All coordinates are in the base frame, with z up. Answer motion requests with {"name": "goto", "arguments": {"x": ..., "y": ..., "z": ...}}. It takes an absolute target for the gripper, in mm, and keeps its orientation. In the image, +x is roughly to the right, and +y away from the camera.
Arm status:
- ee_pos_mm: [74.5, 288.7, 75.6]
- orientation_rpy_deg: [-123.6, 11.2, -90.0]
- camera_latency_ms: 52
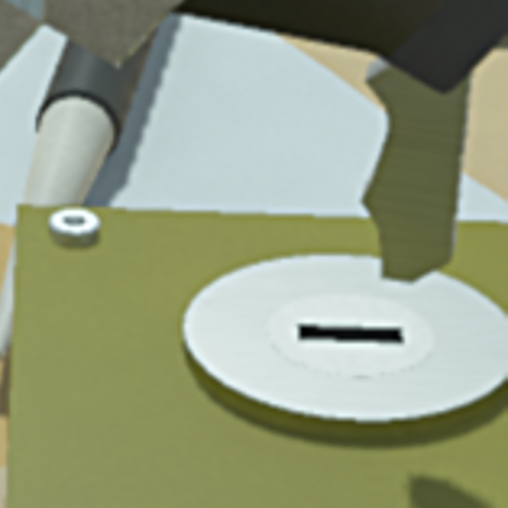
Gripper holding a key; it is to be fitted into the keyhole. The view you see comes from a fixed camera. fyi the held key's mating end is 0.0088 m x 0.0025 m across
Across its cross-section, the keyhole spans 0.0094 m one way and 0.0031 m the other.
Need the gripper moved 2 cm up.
{"name": "goto", "arguments": {"x": 74.5, "y": 288.7, "z": 95.6}}

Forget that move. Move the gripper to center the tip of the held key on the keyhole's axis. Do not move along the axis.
{"name": "goto", "arguments": {"x": 71.7, "y": 299.0, "z": 75.6}}
